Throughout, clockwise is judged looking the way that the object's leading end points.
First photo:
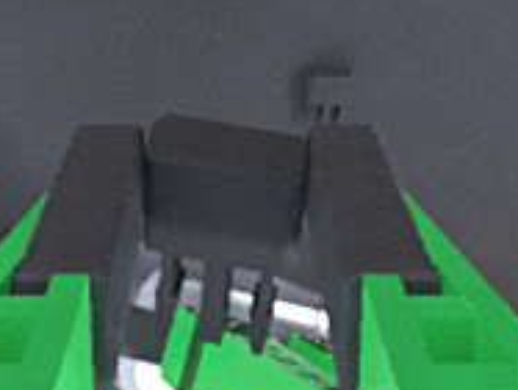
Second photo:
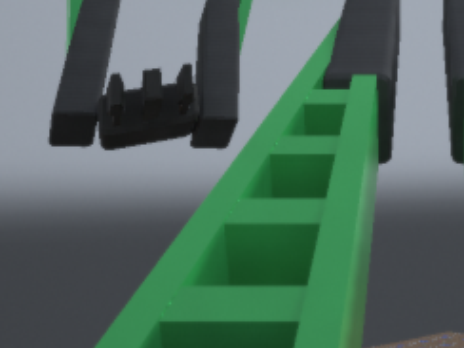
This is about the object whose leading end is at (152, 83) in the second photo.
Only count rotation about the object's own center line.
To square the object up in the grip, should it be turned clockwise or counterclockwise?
counterclockwise
